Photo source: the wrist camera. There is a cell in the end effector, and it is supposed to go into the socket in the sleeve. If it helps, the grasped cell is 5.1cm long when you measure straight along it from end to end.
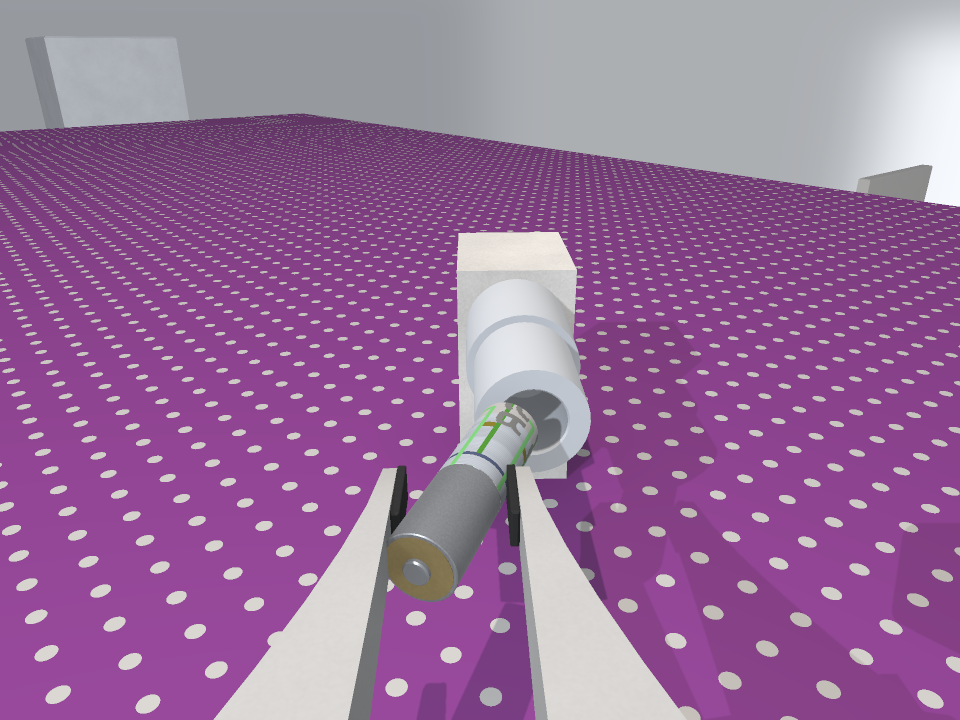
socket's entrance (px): (532, 422)
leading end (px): (508, 429)
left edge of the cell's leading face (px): (479, 428)
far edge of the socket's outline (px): (536, 453)
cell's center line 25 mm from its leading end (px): (470, 488)
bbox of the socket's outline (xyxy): [497, 391, 567, 453]
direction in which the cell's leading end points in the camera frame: [0.34, -0.39, 0.85]
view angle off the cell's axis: 34.4 degrees
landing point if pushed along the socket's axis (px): (507, 423)

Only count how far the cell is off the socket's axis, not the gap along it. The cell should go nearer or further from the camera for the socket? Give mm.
Further, 0.8 mm.

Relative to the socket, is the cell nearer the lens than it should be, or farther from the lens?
Nearer

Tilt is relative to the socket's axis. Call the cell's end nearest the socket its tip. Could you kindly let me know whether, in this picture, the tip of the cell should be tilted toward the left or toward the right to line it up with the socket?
The tip should be tilted toward the left.

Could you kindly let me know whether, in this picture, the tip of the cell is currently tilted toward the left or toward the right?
The tip is tilted toward the right.
